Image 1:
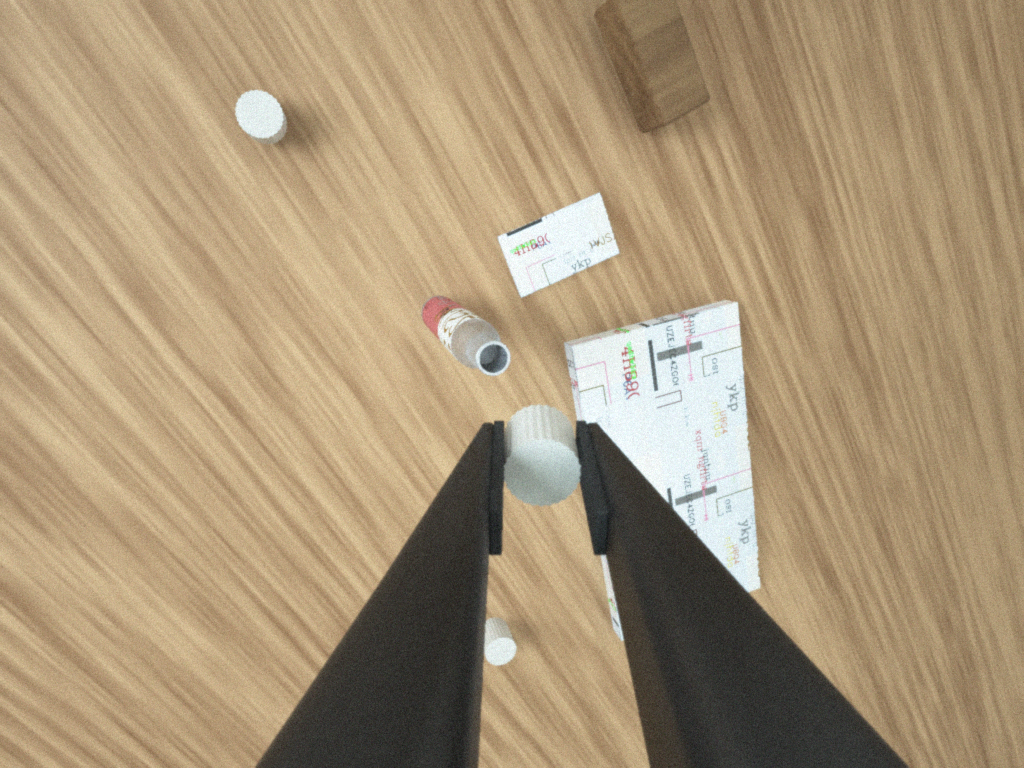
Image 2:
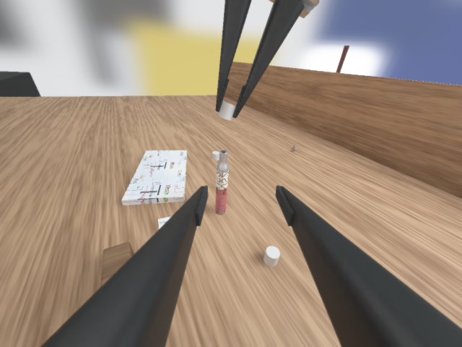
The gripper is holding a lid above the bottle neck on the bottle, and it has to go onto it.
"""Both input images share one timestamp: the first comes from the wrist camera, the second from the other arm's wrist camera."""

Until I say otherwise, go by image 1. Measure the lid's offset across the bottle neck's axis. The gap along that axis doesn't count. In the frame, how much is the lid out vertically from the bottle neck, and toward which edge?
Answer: 11.4 mm, toward the bottom edge
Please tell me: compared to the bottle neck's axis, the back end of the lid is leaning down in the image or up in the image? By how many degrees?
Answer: down, 8°
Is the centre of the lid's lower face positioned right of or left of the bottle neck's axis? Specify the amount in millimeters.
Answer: right, 1.2 mm
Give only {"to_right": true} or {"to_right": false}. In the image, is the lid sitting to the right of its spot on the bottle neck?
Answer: {"to_right": true}
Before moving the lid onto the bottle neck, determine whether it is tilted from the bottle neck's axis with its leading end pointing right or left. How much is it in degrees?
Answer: right, 15°
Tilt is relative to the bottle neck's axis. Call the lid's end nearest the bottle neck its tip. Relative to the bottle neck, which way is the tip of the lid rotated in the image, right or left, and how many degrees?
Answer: Right, 15 degrees
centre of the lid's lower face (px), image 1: (538, 435)
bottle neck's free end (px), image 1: (493, 358)
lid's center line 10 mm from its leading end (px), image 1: (540, 455)
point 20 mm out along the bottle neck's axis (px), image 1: (510, 372)
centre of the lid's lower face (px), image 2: (224, 117)
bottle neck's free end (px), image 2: (223, 151)
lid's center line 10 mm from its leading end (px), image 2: (227, 110)
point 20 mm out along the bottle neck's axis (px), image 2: (224, 137)
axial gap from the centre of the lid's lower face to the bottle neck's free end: 42.3 mm
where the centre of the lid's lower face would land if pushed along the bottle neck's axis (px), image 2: (223, 148)
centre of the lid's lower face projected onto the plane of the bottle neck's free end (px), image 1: (497, 393)
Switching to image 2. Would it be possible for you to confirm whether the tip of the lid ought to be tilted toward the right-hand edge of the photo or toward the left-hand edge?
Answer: It ought to be tilted toward the right-hand edge.
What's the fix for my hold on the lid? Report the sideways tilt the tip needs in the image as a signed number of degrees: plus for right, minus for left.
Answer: 16°
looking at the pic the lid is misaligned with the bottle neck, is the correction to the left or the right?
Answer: to the right
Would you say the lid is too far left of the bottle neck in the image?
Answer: Yes
